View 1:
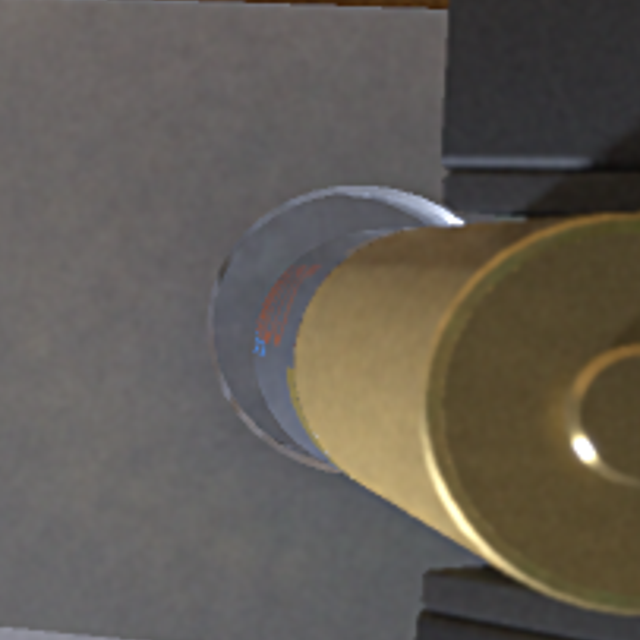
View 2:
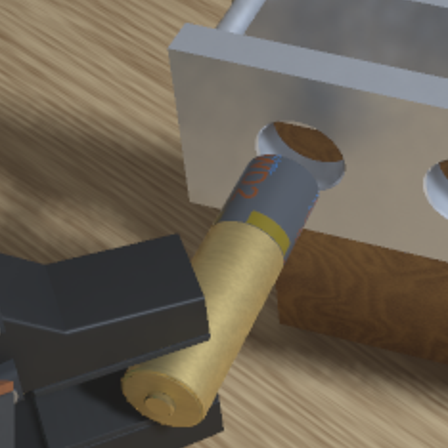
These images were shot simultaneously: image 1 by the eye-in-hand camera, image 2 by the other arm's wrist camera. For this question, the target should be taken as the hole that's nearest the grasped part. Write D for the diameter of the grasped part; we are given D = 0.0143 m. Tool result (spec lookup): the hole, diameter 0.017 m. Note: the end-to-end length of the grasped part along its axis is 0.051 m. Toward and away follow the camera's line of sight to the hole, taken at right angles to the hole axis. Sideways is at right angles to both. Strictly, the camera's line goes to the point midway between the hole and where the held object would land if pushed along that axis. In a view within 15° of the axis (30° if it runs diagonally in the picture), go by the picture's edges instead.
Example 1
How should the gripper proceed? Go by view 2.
It's lined up and straight, so push it straight in.
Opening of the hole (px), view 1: (359, 329)
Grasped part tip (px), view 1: (383, 352)
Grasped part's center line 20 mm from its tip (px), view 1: (457, 370)
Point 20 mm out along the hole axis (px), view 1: (423, 342)
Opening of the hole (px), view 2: (300, 156)
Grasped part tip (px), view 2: (282, 181)
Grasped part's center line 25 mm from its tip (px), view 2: (226, 283)
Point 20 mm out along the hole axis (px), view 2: (257, 232)
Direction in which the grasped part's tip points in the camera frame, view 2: [0.24, -0.61, 0.75]
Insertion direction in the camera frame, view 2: [0.24, -0.61, 0.75]
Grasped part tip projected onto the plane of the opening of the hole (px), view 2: (299, 152)
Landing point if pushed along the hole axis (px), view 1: (360, 347)

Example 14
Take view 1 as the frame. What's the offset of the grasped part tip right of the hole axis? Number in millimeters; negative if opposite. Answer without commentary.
0

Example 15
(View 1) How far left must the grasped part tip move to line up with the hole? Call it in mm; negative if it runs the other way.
0
